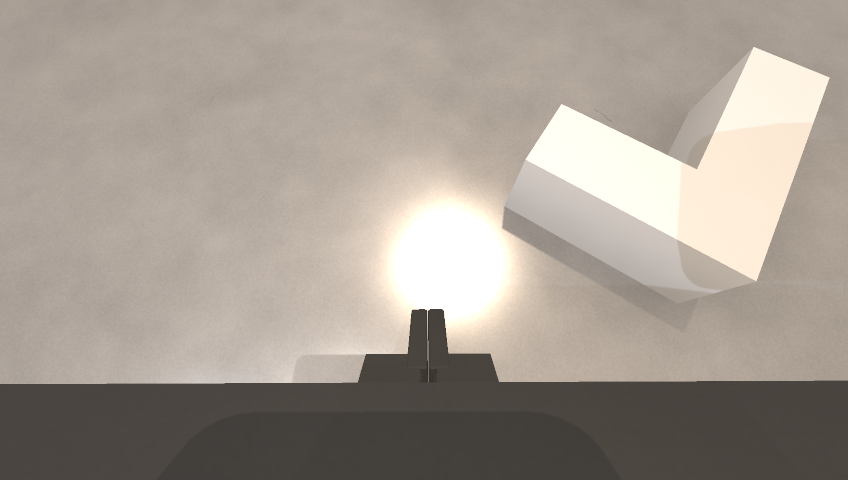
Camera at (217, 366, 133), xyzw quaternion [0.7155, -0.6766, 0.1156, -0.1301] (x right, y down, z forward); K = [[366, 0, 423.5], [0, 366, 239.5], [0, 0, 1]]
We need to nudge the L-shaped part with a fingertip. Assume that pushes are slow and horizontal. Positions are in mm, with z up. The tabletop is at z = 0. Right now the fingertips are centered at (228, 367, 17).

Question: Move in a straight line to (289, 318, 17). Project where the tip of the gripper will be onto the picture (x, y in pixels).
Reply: (573, 168)

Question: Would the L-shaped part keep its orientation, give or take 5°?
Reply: No

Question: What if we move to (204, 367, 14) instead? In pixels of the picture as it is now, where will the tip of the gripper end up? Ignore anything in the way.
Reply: (423, 417)

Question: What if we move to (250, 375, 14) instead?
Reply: (406, 267)

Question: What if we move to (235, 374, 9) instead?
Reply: (407, 313)
